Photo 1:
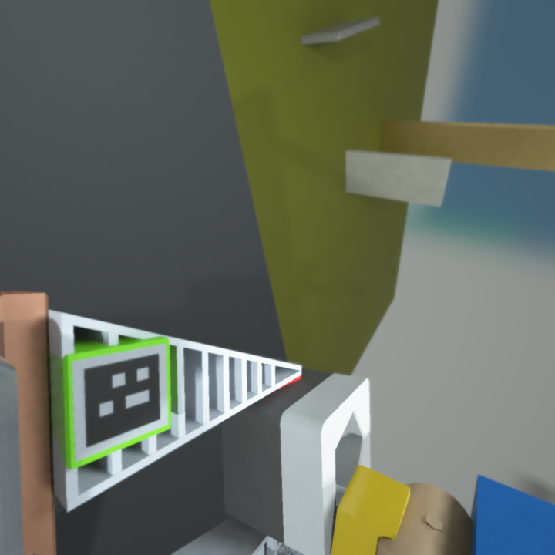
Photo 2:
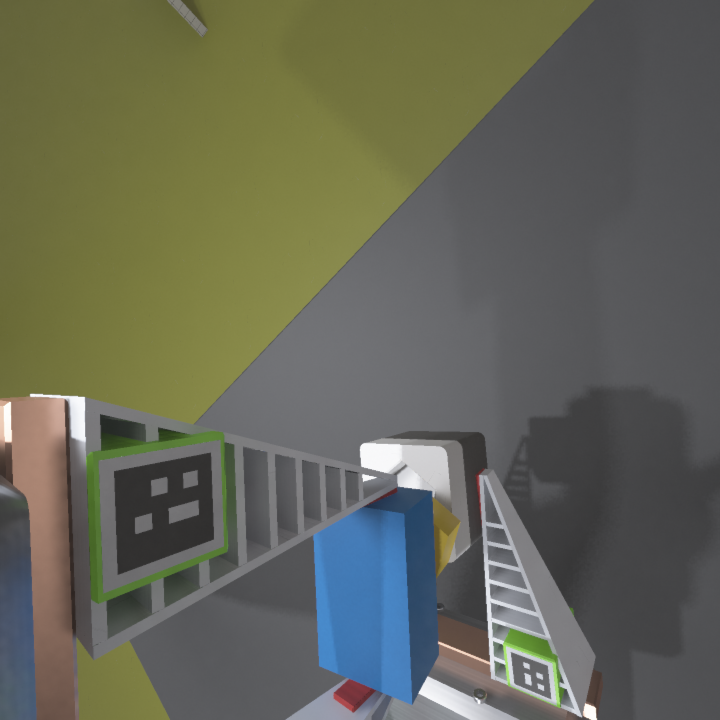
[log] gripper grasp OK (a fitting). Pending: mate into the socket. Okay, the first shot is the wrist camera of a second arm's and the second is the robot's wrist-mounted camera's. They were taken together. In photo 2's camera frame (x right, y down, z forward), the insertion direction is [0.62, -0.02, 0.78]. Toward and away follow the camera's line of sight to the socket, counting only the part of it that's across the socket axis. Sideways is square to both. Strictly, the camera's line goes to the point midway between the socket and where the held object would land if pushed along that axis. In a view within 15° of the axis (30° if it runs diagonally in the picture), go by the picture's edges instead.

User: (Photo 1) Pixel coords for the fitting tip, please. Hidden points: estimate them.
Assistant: [347, 510]
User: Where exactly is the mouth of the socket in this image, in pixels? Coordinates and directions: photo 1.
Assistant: [350, 458]
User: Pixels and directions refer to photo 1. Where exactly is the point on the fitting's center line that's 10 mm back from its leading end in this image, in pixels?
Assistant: [384, 531]
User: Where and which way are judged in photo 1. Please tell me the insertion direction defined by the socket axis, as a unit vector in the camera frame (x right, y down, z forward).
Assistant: [-0.84, 0.00, 0.54]
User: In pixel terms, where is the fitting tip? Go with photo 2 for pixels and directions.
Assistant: [428, 525]
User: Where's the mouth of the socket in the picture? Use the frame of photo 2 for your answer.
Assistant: [404, 498]
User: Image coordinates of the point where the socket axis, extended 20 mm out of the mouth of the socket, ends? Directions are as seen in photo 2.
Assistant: [370, 515]
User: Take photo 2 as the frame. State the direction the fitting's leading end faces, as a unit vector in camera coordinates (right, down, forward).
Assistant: [0.51, -0.03, 0.86]
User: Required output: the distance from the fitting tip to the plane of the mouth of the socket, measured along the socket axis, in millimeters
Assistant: 1.7 mm
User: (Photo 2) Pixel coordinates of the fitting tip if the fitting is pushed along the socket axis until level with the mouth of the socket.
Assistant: [430, 524]
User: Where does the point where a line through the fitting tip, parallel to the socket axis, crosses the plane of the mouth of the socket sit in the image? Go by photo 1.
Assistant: [341, 508]
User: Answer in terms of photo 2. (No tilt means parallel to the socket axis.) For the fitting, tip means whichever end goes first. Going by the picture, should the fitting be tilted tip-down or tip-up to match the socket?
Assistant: tip-down
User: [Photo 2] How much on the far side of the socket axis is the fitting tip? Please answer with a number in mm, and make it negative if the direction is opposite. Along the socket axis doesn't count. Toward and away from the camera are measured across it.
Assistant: -4.7
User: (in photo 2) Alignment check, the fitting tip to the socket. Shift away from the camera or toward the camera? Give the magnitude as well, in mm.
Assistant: away, 4.7 mm
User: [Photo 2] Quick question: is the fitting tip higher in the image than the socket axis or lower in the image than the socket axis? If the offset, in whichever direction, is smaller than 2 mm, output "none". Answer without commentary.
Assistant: lower
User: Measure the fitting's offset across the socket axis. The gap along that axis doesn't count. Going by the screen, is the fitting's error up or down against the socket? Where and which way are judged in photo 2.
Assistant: The error is down on the screen.
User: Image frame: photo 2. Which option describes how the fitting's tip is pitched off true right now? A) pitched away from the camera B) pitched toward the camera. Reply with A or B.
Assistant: A
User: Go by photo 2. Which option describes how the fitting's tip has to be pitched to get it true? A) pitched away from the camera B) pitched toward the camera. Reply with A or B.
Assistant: B
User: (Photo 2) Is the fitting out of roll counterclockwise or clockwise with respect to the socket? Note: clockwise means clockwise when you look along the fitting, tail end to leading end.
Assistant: clockwise
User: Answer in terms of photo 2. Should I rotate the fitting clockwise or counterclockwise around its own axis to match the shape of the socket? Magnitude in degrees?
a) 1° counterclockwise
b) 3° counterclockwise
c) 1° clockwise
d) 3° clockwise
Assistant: b
